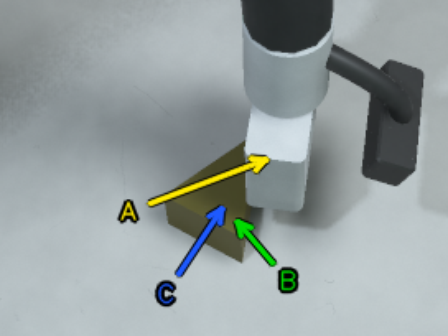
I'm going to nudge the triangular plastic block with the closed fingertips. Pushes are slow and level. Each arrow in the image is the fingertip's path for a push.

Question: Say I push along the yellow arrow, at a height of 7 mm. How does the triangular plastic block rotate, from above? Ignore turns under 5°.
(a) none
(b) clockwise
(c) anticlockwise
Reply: b
